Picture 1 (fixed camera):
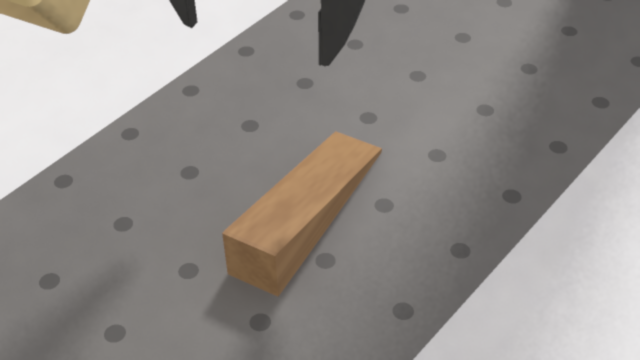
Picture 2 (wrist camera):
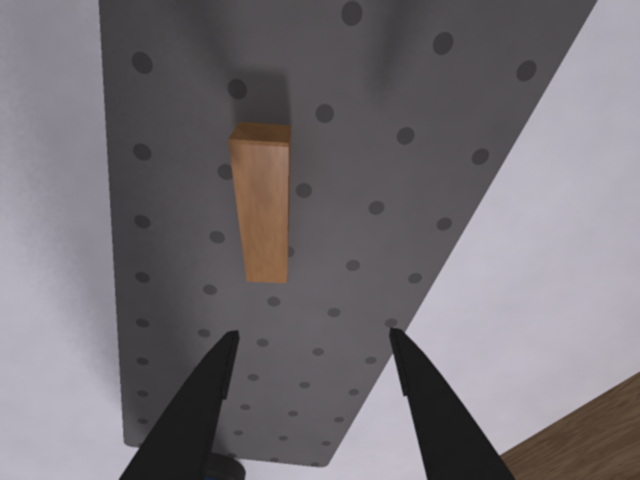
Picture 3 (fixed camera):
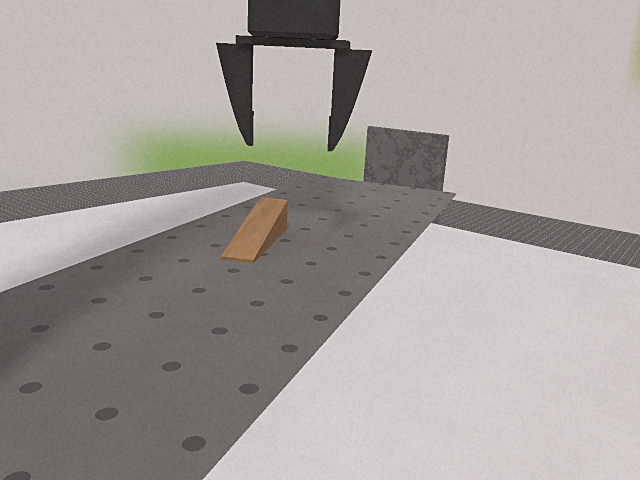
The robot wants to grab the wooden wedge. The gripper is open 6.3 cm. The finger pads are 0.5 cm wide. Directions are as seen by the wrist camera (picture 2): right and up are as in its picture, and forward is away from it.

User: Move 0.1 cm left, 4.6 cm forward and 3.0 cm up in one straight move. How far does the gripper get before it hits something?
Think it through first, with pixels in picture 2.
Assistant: Path of the gripper's tip: [314, 332] to [313, 255]
Height above the table: 8.7 cm to 3.2 cm
Nothing is in the way.
Answer: All the way
